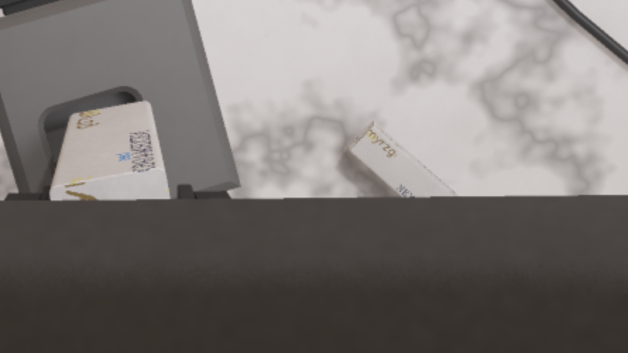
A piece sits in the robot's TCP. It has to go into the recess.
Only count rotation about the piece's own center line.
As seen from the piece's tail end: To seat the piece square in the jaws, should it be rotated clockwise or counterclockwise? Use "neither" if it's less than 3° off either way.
clockwise
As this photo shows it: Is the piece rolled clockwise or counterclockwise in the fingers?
counterclockwise
